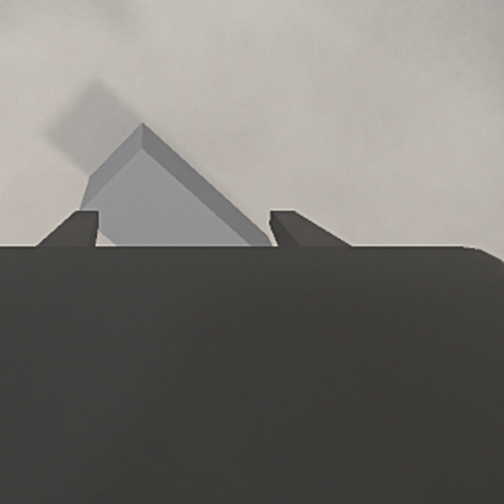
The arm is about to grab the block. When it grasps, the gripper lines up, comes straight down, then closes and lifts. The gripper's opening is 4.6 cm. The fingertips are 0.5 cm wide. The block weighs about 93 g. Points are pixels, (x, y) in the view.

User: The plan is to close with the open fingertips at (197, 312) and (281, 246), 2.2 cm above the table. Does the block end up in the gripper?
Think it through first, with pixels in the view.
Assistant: Way in: clear.
The fingers overlap it by 1.6 cm from their tips.
Width at the pads: 3.4 cm
Once gripped, the pads press on it head-on.
Weight: about 93 g
Center of mass: (183, 225), 3.4 cm horizontally from the middle of where it's gripped
The pads can hold that.
Answer: Yes
